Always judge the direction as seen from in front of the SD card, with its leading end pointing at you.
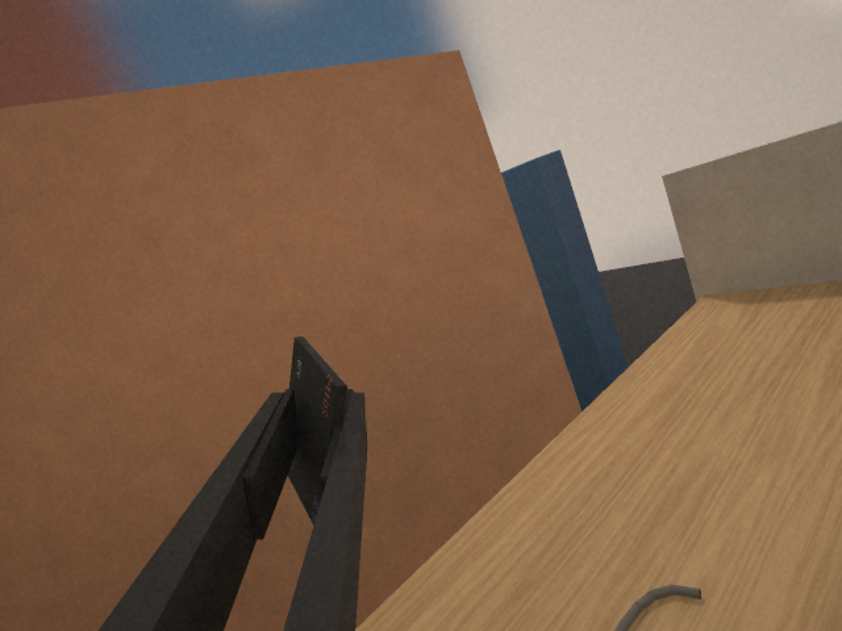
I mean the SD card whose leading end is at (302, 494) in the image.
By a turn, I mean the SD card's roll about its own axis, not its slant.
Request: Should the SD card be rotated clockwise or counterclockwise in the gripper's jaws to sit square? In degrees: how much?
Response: 32° counterclockwise
